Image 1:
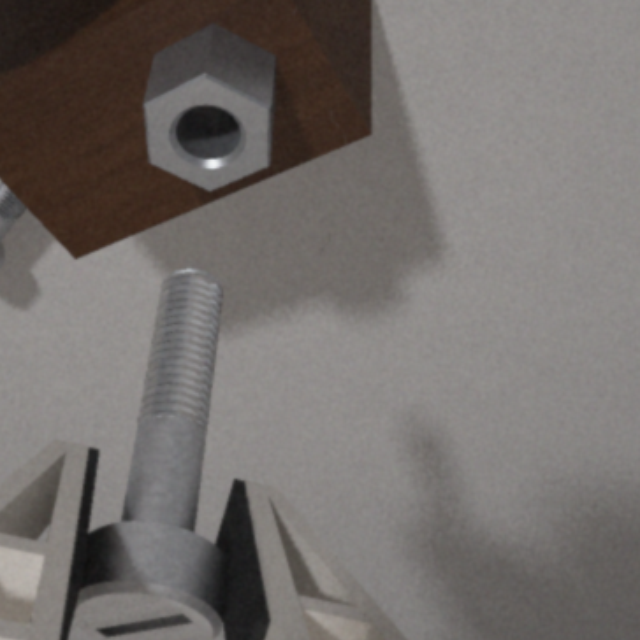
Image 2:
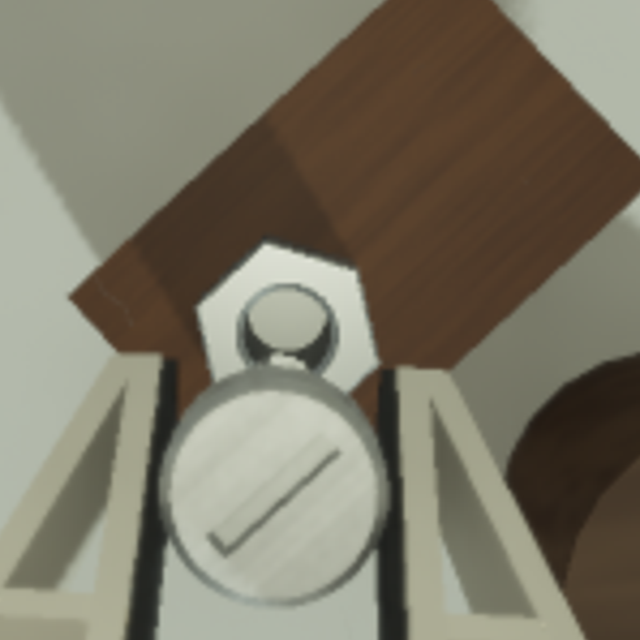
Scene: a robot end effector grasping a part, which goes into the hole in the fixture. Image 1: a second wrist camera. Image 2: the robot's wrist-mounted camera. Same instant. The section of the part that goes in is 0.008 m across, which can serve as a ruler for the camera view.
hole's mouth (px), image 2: (287, 334)
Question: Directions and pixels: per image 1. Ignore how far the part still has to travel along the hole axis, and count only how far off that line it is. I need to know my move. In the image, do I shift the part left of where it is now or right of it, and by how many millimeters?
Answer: Left of it, 1.0 mm
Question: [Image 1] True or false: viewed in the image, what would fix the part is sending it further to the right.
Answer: False
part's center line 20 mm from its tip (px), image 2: (276, 433)
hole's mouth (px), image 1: (207, 137)
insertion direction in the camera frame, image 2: [0.05, 0.03, 1.00]
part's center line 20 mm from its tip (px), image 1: (173, 417)
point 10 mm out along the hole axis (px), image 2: (287, 345)
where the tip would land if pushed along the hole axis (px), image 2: (279, 355)
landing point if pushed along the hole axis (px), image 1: (216, 126)
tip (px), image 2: (277, 397)
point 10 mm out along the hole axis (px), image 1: (200, 182)
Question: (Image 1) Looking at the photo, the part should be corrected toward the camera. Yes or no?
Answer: No
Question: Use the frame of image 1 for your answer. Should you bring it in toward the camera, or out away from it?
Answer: Out away from it
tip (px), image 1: (192, 289)
